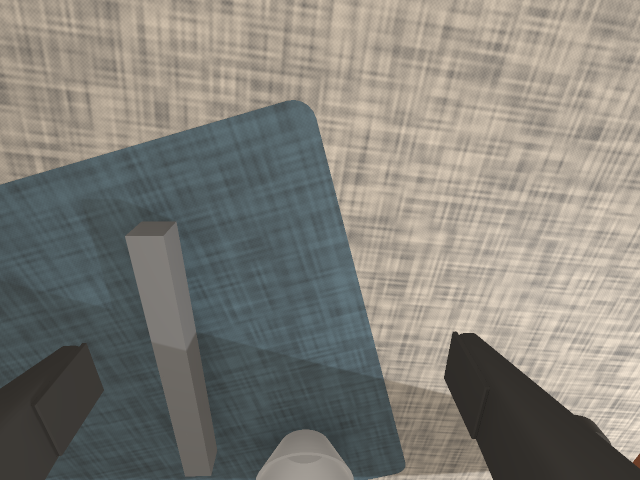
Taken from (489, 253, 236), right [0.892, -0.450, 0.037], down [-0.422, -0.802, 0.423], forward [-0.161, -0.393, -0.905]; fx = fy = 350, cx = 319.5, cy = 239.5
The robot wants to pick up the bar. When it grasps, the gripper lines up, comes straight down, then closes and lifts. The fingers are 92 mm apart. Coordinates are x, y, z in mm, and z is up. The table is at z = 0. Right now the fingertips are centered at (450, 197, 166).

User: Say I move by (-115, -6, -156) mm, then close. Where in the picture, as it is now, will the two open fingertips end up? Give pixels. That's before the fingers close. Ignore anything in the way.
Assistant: (93, 268) and (221, 264)

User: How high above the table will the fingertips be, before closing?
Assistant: 10 mm

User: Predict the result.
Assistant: It's held firmly, and lifts cleanly.
